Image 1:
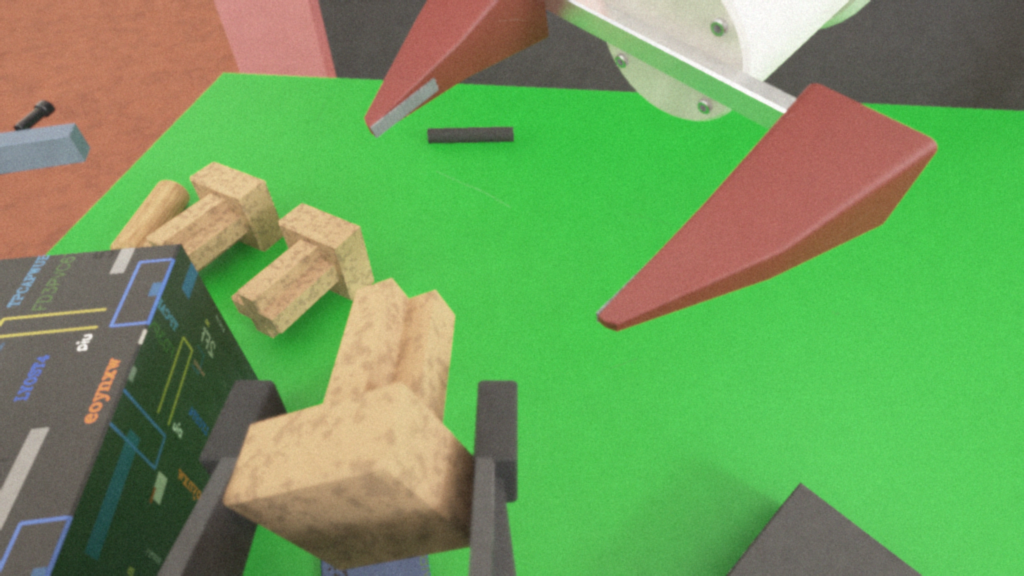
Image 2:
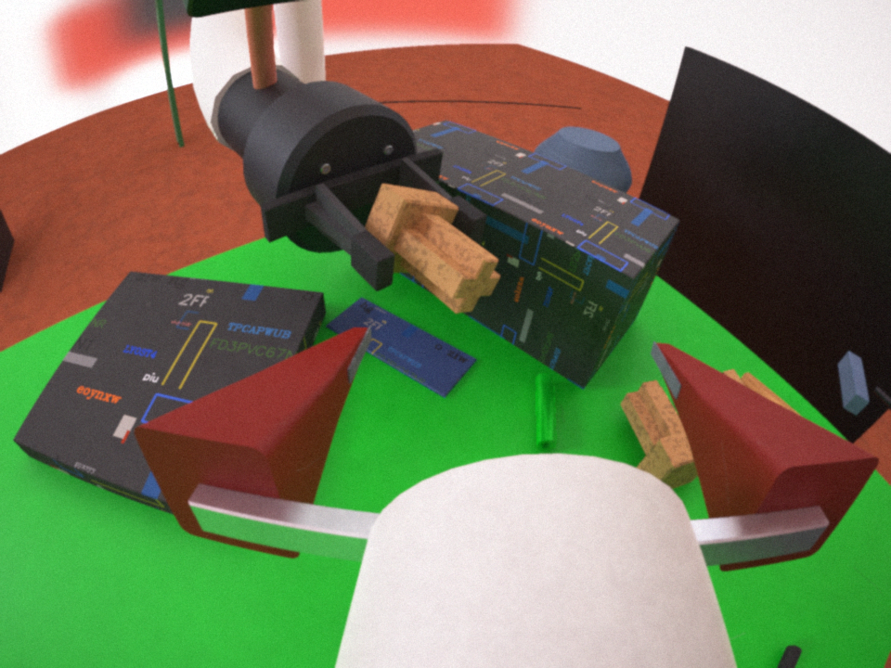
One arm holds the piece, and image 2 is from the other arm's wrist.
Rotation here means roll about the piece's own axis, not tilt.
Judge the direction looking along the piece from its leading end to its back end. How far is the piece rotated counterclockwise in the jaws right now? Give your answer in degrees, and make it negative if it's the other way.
-24
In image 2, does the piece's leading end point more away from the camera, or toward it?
Toward
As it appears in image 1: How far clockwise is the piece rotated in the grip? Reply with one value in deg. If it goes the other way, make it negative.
-24
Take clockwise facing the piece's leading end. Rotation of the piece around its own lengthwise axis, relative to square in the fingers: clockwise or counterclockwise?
Clockwise
